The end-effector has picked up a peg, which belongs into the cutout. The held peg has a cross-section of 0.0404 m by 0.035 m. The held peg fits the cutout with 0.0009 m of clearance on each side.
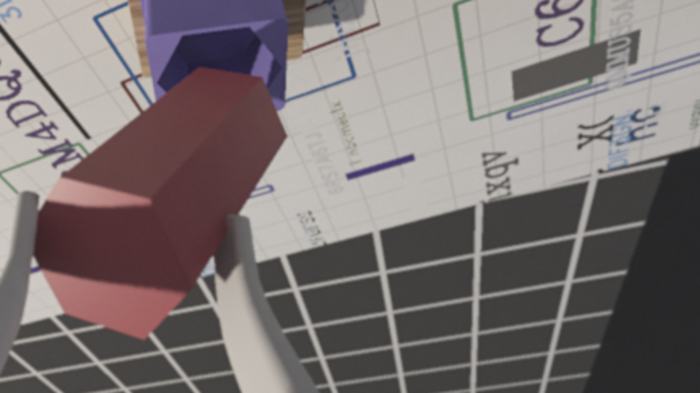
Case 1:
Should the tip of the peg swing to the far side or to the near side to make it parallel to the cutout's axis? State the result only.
near side

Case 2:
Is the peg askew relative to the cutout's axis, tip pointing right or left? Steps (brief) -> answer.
Tip at (225, 124)
50 mm back along its center line: (165, 190)
If it were straight, that would be at (243, 255)
The difference has a component of 65.5 px left
At about 3.84 px/mm, that's 65.5 / 3.84 = 17.1 mm
Its rear end leans asin(17.1 / 50) = 20° that way, so its tip points right
Answer: right

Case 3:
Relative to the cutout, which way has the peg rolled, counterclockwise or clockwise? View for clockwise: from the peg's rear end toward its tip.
clockwise

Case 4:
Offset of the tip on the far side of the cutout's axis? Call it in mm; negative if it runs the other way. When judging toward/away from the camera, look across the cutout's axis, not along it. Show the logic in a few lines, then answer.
Tip at (225, 124), cutout at (218, 75)
Gap along the axis ≈ 21.0 mm
Pushed straight in, it lands at (219, 81)
Its miss has a component of 6.1 px to the far side
Scale that way ≈ 2.25 px/mm
Offset = 6.1 / 2.25 = 2.7 mm
Answer: 2.7

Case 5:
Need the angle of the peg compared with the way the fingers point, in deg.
33°

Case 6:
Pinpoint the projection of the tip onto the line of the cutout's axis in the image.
(224, 118)
